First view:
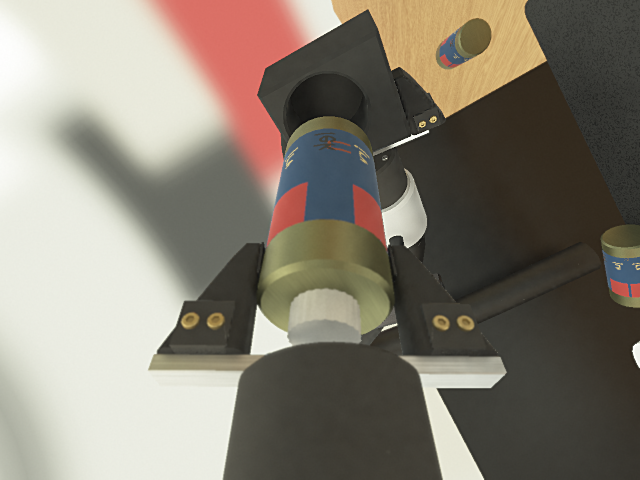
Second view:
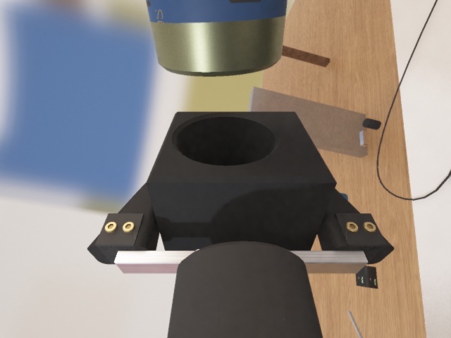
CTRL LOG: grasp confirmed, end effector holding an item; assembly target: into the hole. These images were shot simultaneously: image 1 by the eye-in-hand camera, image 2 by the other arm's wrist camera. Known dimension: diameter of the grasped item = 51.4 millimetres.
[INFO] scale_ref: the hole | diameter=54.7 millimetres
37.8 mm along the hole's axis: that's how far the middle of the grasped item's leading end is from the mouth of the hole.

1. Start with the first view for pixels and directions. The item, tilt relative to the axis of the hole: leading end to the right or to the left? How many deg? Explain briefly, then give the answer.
Leading end at (328, 157)
50 mm back along its center line: (327, 211)
If it were straight, that would be at (331, 211)
The difference has a component of 4.1 px to the left
At about 2.04 px/mm, that's 4.1 / 2.04 = 2.0 mm
Its rear end leans asin(2.0 / 50) = 2° that way, so its leading end points to the right
Answer: 2° right
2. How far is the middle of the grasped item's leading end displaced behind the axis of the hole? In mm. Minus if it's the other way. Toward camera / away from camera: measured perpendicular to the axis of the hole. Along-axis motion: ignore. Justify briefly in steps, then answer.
The first view: leading end at (328, 157), hole at (327, 118)
The second view: leading end at (219, 61), hole at (225, 134)
Let g be the gap along the axis, d the offset away from the first view's camera, and s the offset to the right in the first view
s ≈ -0.3 mm
In the first view it looks 21.3 mm out along the axis: 0.42 g + 0.91 d = 21.3
In the second view it looks 30.7 mm out along the axis: 0.88 g - 0.44 d - 0.18 s = 30.7
Solving: g = 37.8 mm, d = 6.0 mm
Answer: 6.0
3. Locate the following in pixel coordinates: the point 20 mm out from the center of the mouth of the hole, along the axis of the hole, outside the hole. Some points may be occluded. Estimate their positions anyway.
(328, 133)
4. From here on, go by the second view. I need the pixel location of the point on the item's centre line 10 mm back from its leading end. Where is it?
(218, 34)
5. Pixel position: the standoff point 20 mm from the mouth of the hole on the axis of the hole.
(225, 98)
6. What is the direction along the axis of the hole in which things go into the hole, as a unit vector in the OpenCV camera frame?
[0.00, 0.79, 0.62]
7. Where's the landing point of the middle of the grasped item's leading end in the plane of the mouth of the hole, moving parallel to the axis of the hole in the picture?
(221, 139)
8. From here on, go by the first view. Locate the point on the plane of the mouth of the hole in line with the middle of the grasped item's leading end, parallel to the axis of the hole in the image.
(327, 127)
